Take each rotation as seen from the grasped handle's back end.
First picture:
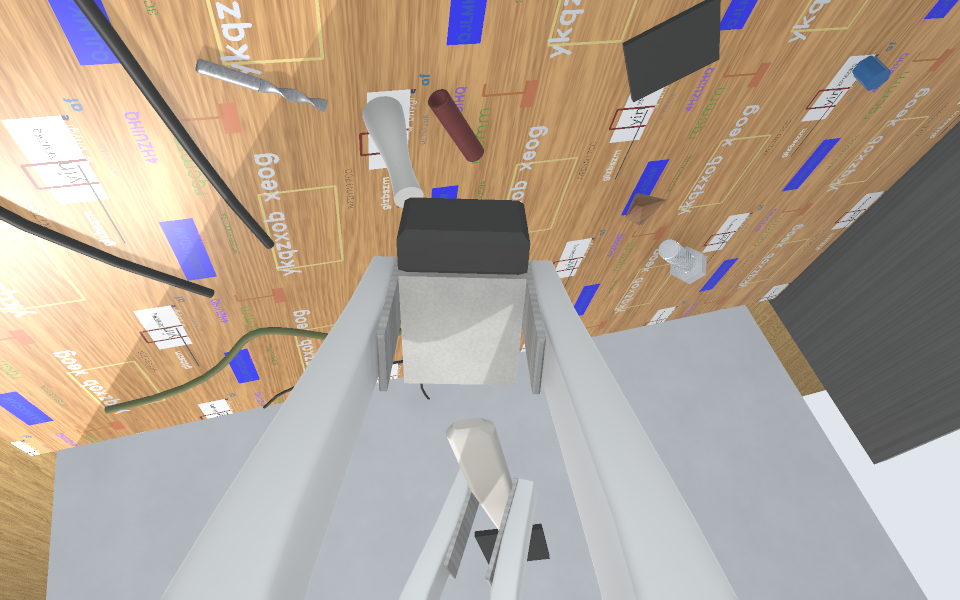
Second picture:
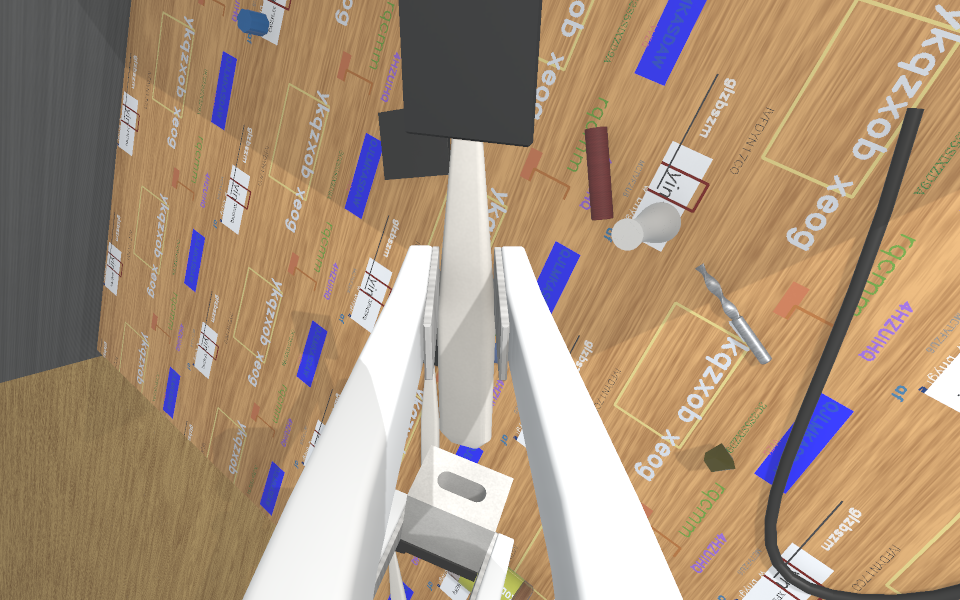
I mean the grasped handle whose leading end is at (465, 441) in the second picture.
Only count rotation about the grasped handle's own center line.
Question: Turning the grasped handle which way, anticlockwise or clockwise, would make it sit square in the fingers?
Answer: Anticlockwise
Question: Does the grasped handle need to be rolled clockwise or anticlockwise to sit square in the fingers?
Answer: Anticlockwise
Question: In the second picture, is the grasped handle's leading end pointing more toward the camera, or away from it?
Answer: Away
